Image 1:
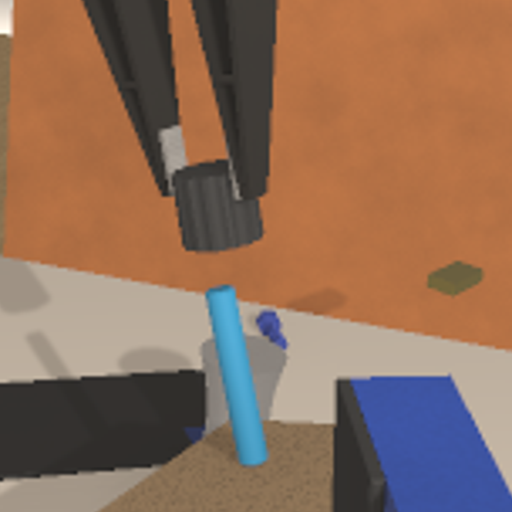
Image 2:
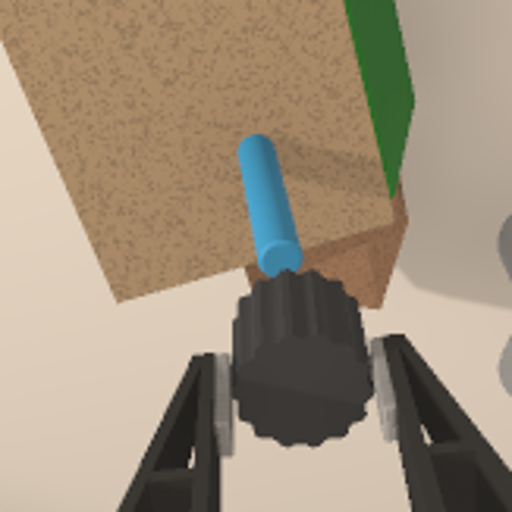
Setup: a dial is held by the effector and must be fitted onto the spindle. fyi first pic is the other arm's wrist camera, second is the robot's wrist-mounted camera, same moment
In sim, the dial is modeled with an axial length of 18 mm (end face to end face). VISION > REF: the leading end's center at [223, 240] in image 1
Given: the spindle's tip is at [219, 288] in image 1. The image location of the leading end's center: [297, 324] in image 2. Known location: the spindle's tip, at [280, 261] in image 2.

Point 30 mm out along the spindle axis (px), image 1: [194, 166]
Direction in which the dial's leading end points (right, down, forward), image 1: [0.17, 0.98, 0.09]
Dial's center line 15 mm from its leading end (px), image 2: [301, 381]
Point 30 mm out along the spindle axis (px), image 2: [305, 372]
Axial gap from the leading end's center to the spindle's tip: 10.5 mm
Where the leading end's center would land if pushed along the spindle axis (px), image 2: [289, 288]
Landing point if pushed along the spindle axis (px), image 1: [231, 282]
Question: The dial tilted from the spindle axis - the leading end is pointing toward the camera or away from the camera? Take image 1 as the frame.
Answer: Away
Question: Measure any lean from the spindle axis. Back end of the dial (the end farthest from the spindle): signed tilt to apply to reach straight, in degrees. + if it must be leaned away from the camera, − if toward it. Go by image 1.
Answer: 5°
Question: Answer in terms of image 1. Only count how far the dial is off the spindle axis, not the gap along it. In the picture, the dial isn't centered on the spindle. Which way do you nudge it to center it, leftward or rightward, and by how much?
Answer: Leftward, 3.3 mm
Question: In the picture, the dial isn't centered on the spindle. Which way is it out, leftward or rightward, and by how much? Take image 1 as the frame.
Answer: Rightward, 3.3 mm
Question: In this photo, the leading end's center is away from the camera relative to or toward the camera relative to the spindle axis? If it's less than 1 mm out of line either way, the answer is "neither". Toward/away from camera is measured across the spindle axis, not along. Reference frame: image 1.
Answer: Away
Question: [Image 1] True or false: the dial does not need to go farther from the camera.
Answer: True
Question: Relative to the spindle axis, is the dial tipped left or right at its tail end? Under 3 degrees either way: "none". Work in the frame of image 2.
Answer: Left
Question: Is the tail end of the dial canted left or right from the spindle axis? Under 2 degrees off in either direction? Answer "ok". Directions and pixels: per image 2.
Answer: Left
